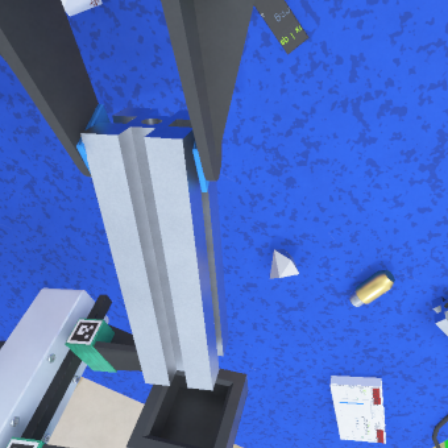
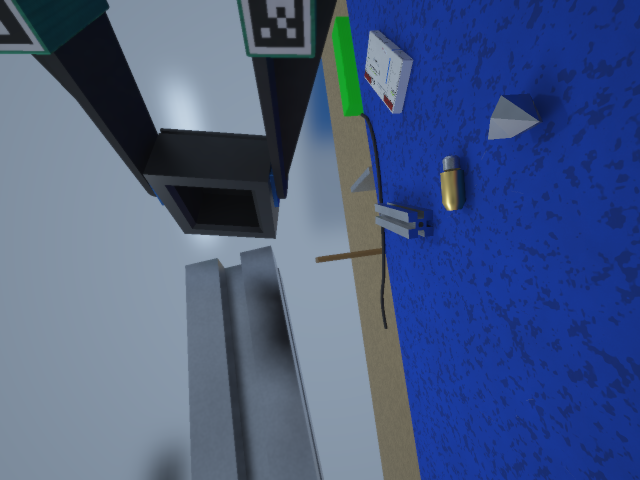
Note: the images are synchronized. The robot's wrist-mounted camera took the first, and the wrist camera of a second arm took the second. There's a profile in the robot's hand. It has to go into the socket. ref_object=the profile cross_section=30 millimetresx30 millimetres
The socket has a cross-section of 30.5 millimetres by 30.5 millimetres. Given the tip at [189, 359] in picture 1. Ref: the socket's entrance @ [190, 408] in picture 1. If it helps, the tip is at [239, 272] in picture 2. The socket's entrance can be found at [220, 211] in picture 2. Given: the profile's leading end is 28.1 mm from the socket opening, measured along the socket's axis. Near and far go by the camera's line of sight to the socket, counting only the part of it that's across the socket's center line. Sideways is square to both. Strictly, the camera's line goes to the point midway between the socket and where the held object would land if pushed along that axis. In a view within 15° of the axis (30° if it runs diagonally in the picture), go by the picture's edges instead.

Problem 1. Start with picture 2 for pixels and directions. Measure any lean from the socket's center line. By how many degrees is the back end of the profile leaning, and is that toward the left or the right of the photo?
14°, toward the right.
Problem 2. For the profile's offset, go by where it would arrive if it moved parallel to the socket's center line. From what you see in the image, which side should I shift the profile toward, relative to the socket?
The left
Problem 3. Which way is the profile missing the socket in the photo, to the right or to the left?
It's missing it to the right.
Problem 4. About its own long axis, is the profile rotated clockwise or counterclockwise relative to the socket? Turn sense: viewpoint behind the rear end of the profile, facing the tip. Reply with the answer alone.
Counterclockwise
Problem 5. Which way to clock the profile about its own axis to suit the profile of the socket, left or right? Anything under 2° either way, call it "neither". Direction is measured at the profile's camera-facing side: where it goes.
Right
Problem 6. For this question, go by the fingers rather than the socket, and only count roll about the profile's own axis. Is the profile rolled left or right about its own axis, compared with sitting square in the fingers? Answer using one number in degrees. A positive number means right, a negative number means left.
5
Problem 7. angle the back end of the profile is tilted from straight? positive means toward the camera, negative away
+8°
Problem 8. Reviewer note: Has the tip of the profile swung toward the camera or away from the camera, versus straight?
The tip has swung 8° away from the camera.
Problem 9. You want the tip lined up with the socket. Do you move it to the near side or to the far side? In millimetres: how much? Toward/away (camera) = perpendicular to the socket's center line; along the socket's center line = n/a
Far side, 4.4 mm
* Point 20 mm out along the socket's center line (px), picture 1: [183, 393]
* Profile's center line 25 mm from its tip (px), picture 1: [183, 320]
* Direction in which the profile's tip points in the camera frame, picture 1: [-0.03, 0.85, 0.53]
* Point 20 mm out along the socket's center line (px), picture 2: [211, 253]
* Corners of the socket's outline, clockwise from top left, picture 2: [171, 188], [250, 193], [259, 230], [195, 227]
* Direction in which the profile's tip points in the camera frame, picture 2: [-0.25, -0.83, 0.49]
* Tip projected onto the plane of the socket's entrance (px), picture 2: [249, 212]
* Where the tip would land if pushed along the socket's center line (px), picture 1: [197, 382]
